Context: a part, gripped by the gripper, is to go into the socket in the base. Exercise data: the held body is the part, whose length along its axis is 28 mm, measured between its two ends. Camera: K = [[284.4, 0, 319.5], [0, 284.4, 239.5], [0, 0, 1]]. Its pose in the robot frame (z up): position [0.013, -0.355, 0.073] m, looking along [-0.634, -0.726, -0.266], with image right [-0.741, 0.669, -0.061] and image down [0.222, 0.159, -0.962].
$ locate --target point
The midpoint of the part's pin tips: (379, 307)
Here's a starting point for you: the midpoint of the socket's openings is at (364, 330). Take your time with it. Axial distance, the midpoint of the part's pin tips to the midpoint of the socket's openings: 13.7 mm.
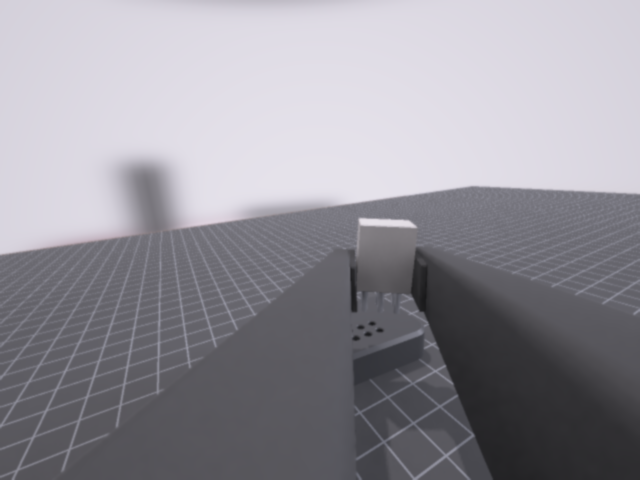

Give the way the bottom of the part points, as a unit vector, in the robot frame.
[0.08, -0.04, -1.00]

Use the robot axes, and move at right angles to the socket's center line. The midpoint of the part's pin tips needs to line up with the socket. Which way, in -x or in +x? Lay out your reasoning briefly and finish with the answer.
Move right ≈ -5.2 mm, along [-0.62, 0.78, 0.00]
Move away from the camera ≈ 7.6 mm, along [-0.78, -0.62, 0.00]
x: -5.2 × -0.62 + 7.6 × -0.78 = -2.7 mm
So: -x

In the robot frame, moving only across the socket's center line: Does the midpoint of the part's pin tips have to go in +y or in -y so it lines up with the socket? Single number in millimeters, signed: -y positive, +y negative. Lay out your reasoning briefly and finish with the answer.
Move right ≈ -5.2 mm, along [-0.62, 0.78, 0.00]
Move away from the camera ≈ 7.6 mm, along [-0.78, -0.62, 0.00]
y: -5.2 × 0.78 + 7.6 × -0.62 = -8.8 mm
So: 8.8

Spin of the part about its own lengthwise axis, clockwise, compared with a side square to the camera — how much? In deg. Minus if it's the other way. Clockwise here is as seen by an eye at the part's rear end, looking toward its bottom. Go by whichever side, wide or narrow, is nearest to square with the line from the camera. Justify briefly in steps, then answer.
Across its bottom, its midline runs from (361, 306) to (396, 308)
Square to the camera, that would run from (361, 305) to (397, 310)
So it's rolled about 8° counterclockwise
So: -8

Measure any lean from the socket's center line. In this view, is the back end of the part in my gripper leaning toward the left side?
No

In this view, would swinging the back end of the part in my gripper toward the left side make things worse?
No

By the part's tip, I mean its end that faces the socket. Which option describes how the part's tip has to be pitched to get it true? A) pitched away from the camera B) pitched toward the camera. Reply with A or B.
A

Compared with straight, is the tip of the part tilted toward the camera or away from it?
The tip is tilted 2° toward the camera.

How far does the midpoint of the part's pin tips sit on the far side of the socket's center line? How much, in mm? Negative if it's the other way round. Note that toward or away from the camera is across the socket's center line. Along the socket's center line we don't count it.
-7.6

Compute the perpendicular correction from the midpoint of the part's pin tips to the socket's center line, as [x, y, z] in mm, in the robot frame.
[-2.7, -8.8, 0.0]

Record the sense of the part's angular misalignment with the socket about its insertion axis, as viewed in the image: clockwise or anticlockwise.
clockwise

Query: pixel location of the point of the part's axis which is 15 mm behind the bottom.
(382, 264)

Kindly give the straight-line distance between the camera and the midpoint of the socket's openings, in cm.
11.2 cm

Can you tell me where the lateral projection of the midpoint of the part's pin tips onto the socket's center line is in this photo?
(363, 296)

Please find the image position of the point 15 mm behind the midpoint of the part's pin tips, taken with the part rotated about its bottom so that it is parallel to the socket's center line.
(378, 264)

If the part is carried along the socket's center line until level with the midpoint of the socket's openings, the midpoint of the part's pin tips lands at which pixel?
(379, 343)
